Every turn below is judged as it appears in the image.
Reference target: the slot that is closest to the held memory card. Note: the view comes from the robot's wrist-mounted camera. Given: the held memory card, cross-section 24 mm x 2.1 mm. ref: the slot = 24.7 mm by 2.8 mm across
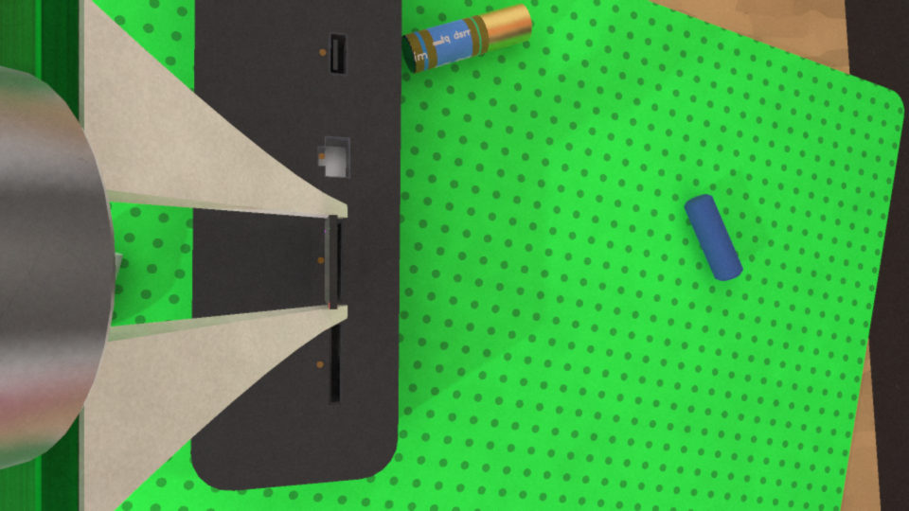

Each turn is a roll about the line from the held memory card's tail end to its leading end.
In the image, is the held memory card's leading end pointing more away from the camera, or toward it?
away
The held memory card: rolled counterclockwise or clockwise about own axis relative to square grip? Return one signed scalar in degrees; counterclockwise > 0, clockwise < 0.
0
